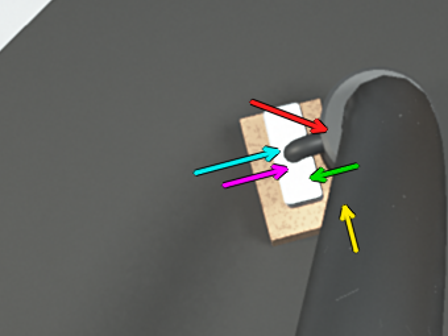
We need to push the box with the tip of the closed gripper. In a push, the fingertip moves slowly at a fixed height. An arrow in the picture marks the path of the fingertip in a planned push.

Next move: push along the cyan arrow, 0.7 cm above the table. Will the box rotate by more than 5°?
Yes
